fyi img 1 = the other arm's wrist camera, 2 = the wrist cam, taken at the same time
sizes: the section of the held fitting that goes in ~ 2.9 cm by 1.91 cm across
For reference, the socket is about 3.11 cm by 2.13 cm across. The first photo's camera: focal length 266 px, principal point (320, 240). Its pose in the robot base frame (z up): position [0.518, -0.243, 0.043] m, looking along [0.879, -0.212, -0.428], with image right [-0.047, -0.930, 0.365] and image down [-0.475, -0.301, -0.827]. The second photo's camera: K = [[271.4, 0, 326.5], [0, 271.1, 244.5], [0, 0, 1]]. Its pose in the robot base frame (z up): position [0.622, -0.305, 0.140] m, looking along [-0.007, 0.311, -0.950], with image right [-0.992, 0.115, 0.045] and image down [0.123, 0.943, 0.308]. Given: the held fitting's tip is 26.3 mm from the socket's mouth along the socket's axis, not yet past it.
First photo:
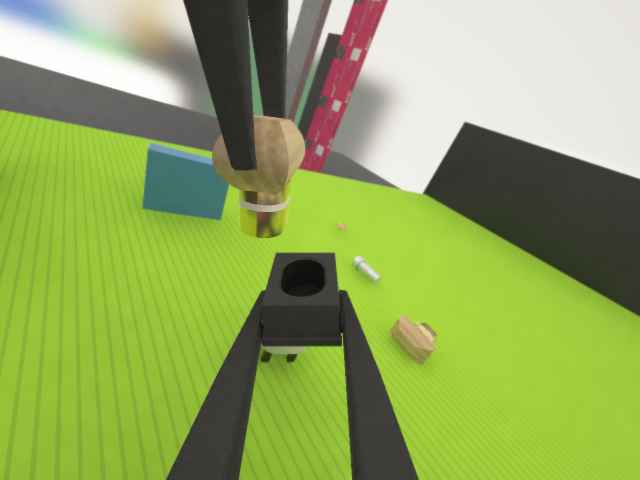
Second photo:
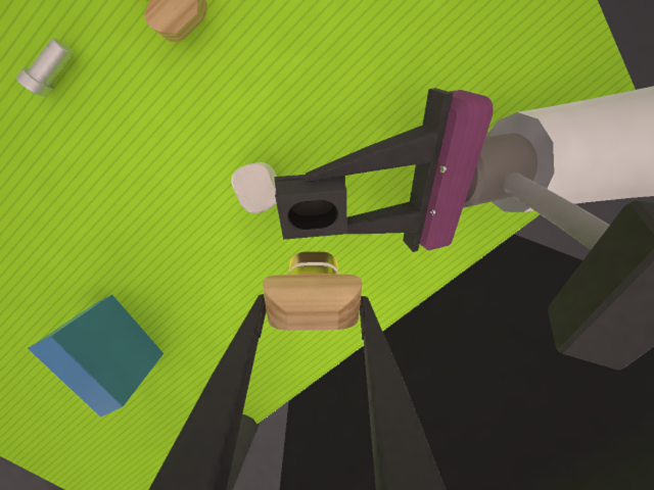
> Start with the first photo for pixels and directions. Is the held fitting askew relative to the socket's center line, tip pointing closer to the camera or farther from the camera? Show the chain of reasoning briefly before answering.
Tip at (264, 225)
30 mm back along its center line: (267, 157)
If it were straight, that would be at (257, 158)
The difference has a component of 0.4 px farther from the camera
At about 0.5 px/mm, that's 0.4 / 0.5 = 0.8 mm
Its rear end leans asin(0.8 / 30) = 2° that way, so its tip points closer to the camera
So: closer
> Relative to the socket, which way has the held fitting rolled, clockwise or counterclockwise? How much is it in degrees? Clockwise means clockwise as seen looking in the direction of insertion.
clockwise, 4 degrees
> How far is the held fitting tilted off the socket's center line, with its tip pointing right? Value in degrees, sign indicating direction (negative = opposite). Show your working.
Tip at (264, 225)
30 mm back along its center line: (267, 157)
If it were straight, that would be at (257, 158)
The difference has a component of 9.9 px right
At about 2.5 px/mm, that's 9.9 / 2.5 = 4.0 mm
Its rear end leans asin(4.0 / 30) = 8° that way, so its tip points left
So: -8
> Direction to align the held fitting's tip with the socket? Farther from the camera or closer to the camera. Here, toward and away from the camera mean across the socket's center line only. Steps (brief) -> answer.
The first photo: tip at (264, 225), socket at (303, 274)
The second photo: tip at (313, 263), socket at (313, 216)
Let g be the gap along the axis, d the offset away from the first photo's camera, and s the offset to the right in the first photo
s ≈ -16.4 mm
In the first photo it looks 23.3 mm out along the axis: 0.81 g + 0.58 d + 0.04 s = 23.3
In the second photo it looks -2.0 mm across the axis (right is positive): -0.99 d - 0.16 s = -2.0
Solving: g = 26.2 mm, d = 4.7 mm
So: closer
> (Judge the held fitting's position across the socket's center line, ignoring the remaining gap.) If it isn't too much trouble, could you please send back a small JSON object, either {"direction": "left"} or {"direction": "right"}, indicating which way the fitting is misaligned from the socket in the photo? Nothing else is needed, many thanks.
{"direction": "left"}
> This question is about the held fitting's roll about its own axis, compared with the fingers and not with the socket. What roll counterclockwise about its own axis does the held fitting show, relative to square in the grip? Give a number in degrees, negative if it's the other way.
0
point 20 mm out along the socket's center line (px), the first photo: (302, 239)
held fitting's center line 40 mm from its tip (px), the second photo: (312, 313)
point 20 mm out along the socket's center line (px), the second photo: (314, 235)
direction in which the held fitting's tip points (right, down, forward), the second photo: [-0.03, -0.53, 0.85]
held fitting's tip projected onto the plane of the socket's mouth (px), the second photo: (312, 237)
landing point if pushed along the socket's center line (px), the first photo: (270, 272)
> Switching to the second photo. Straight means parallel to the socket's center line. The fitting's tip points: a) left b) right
b
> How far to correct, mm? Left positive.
-1.9 mm
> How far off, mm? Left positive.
1.9 mm
